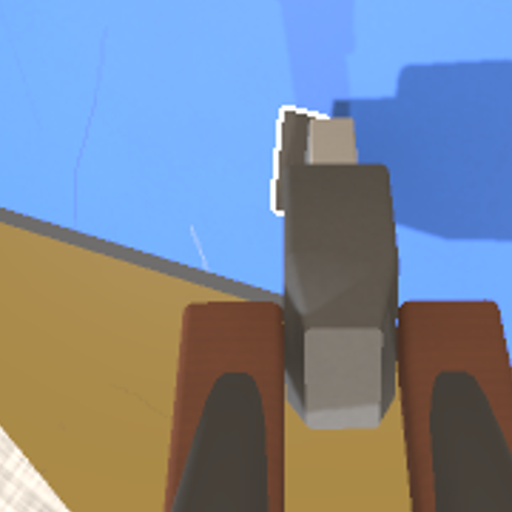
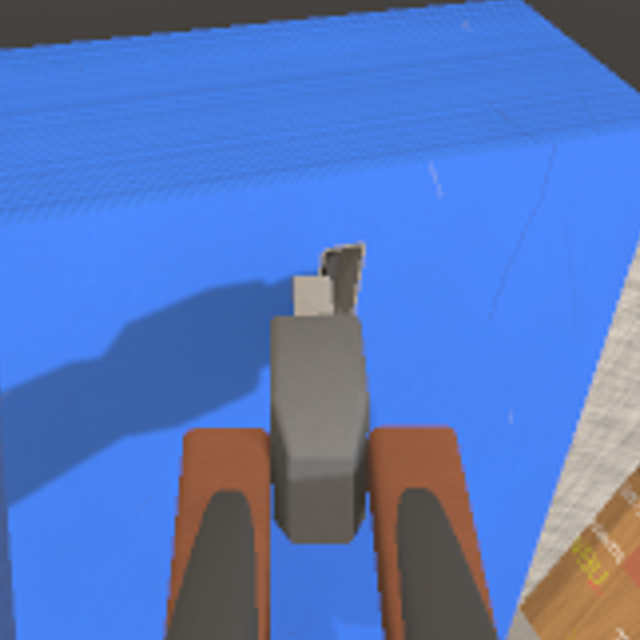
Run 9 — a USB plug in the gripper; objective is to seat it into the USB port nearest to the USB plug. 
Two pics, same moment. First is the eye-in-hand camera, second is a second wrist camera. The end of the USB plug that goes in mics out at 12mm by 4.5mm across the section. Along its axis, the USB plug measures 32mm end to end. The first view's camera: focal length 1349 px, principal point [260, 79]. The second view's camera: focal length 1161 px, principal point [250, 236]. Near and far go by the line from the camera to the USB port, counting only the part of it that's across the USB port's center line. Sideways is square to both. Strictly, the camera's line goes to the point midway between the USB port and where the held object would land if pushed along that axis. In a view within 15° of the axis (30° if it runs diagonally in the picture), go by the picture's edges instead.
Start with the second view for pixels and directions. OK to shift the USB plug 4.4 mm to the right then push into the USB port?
Not yet. Tilt the USB plug's rear end 16° to the right and 16° further from the camera, pivoting on its tip. Turn it 5° clockwise, as seen from its rear end. Then make that move, and slide it straight in.

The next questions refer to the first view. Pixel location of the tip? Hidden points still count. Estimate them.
[331, 165]

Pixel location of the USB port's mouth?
[300, 165]

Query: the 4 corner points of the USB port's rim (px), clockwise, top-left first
[283, 108], [328, 119], [316, 222], [273, 209]

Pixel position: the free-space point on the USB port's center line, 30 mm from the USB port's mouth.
[176, 312]

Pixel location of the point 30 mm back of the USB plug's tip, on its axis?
[342, 364]

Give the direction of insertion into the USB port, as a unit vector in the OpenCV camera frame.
[0.39, -0.38, 0.84]

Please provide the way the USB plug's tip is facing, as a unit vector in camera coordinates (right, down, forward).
[0.02, -0.51, 0.86]

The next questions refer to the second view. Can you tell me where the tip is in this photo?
[311, 315]

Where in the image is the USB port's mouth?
[337, 289]

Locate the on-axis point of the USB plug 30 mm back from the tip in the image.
[320, 488]

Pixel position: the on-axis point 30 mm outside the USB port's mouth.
[457, 464]

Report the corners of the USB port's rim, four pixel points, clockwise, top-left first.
[324, 251], [362, 244], [349, 325], [313, 332]

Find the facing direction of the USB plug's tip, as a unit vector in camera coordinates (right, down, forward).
[0.02, -0.51, 0.86]

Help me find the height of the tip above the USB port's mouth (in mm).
1.6 mm

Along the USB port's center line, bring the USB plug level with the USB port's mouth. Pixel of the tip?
[306, 307]

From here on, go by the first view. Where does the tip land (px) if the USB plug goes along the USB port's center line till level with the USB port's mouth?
[336, 158]
